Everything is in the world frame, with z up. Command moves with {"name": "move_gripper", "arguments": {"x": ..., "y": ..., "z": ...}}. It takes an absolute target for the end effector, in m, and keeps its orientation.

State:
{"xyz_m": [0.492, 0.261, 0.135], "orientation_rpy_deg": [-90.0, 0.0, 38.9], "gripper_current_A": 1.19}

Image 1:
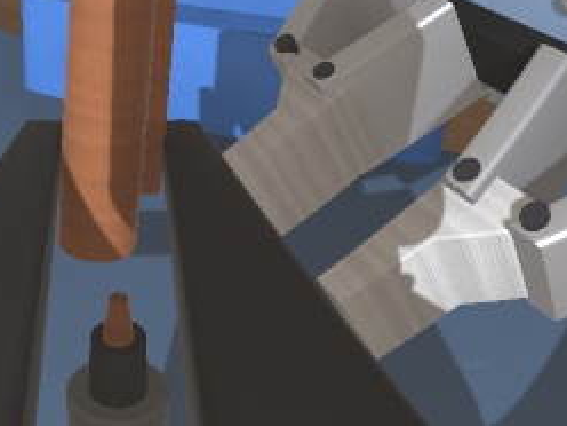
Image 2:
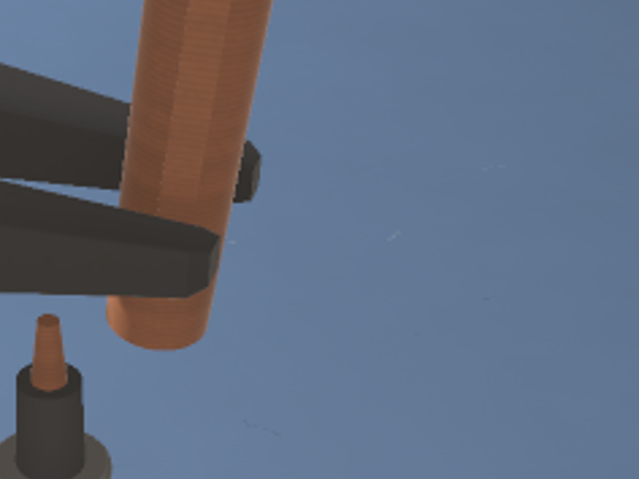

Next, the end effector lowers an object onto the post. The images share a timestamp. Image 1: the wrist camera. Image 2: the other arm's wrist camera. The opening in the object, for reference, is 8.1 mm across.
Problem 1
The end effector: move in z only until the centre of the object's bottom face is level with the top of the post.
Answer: {"name": "move_gripper", "arguments": {"x": 0.492, "y": 0.261, "z": 0.134}}

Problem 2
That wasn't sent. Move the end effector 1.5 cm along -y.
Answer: {"name": "move_gripper", "arguments": {"x": 0.492, "y": 0.246, "z": 0.135}}

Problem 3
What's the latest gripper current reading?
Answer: 1.19 A
